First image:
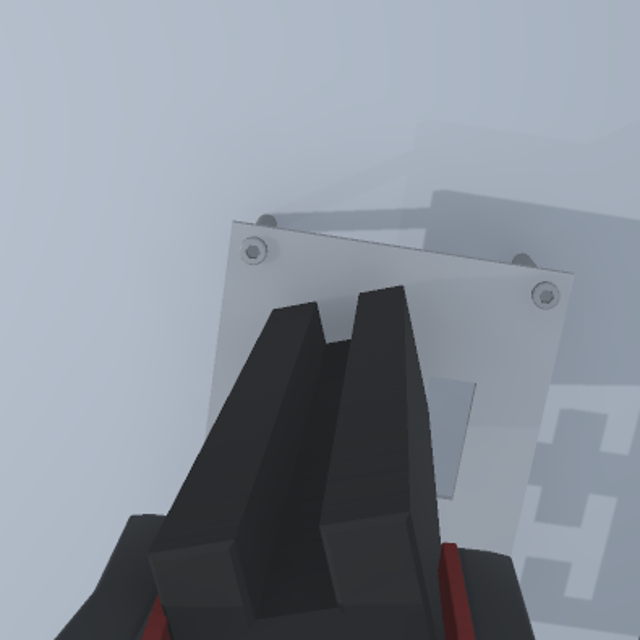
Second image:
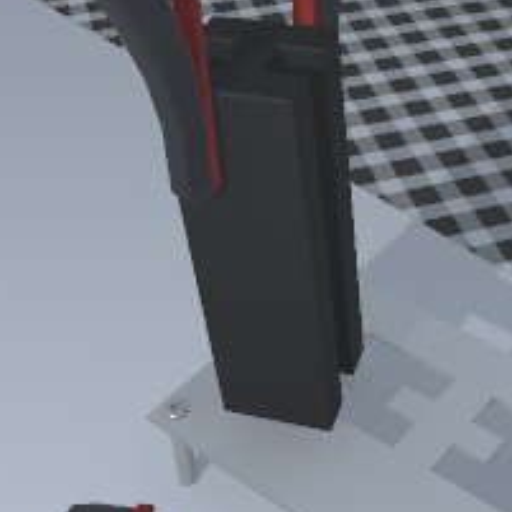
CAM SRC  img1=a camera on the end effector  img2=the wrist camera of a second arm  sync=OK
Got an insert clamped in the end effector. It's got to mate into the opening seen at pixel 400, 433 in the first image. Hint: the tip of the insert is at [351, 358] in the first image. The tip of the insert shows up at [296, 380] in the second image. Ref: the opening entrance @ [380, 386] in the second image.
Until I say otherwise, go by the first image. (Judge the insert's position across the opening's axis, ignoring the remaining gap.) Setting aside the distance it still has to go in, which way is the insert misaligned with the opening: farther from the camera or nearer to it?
Nearer
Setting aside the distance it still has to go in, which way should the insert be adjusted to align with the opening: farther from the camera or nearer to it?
Farther
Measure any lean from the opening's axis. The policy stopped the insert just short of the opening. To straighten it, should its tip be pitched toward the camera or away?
Its tip should be pitched toward the camera.
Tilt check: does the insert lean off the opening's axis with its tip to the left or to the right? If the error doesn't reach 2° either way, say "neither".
right
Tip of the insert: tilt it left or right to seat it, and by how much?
Left by 2°
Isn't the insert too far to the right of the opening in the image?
No
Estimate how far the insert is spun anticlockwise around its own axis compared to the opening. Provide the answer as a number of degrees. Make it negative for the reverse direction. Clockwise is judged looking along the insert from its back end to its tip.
21
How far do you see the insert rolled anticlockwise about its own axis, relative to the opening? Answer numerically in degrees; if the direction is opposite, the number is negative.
21
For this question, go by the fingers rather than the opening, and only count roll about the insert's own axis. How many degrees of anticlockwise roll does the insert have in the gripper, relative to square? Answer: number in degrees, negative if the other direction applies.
18
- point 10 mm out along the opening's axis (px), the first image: [402, 453]
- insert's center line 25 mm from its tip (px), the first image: [344, 400]
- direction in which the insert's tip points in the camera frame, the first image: [0.06, -0.21, 0.98]
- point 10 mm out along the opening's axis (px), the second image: [380, 361]
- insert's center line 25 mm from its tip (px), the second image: [286, 314]
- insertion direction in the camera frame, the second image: [-0.01, 0.79, 0.61]
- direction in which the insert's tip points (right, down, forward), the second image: [0.03, 0.77, 0.63]
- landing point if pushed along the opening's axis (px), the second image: [296, 389]
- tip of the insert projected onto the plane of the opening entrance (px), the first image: [351, 353]
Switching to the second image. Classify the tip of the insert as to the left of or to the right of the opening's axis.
left
